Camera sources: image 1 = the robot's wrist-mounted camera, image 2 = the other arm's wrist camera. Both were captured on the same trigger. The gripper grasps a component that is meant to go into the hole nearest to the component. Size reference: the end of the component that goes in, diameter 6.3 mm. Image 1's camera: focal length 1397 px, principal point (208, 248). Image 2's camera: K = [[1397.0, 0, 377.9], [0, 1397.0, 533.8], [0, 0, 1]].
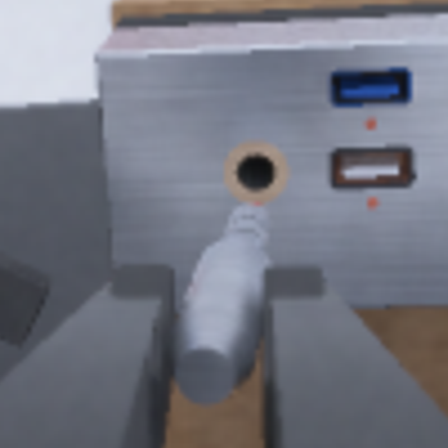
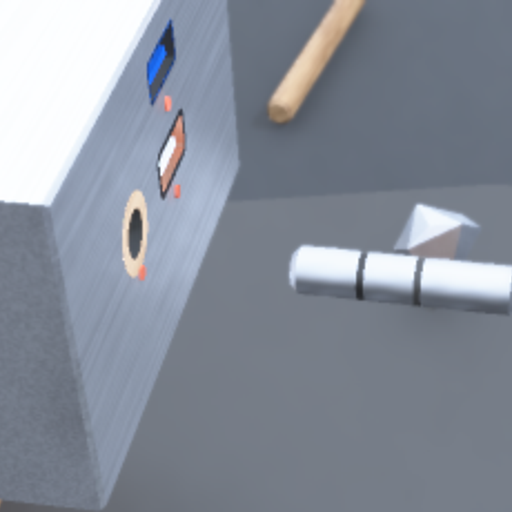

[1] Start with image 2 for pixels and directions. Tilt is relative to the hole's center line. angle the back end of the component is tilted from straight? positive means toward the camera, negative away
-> +3°
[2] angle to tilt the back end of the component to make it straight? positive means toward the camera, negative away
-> -3°
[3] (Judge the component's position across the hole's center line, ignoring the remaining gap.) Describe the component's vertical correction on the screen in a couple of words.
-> Move it up
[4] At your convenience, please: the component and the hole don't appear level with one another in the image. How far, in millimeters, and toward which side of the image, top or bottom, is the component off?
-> Toward the bottom, 2.7 mm
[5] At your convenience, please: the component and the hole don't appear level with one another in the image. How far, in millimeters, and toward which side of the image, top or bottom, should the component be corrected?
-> Toward the top, 2.7 mm
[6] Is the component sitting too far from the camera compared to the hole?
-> Yes
